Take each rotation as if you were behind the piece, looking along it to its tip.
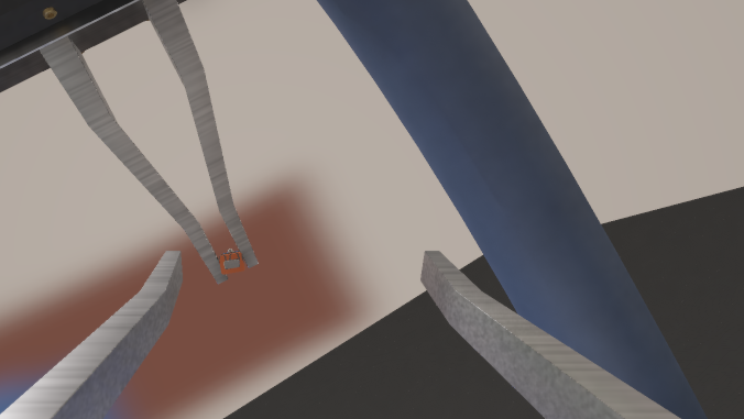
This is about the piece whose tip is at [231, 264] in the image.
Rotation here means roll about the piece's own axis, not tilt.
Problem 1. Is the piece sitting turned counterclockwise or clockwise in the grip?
Counterclockwise
